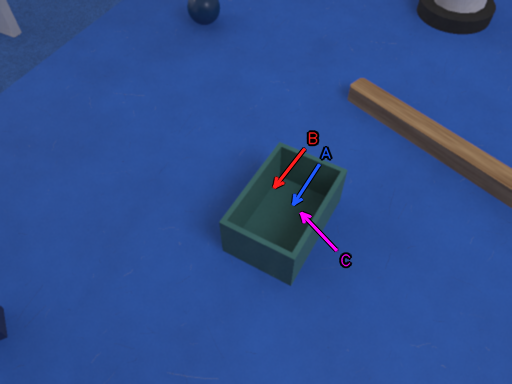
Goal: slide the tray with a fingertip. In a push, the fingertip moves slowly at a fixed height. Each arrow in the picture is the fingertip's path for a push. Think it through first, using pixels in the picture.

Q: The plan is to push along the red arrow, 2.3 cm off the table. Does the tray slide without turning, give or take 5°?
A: Center of mass: (284, 213)
Path: (304, 149) to (274, 186)
Looking along the push, its line passes 1.8 cm right of the center of mass.
Pushing on the right turns it counterclockwise.
Answer: No
